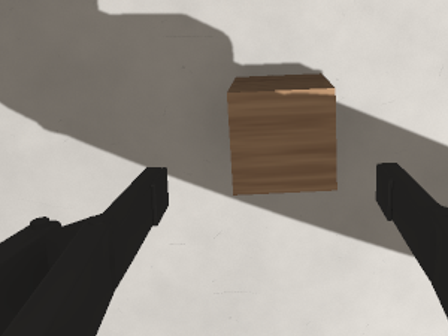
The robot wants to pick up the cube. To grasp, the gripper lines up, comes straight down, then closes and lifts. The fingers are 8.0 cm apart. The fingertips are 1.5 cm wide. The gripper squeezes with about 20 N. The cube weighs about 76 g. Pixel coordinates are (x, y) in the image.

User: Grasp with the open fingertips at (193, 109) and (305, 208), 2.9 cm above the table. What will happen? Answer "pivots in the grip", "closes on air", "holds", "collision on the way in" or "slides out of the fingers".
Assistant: slides out of the fingers
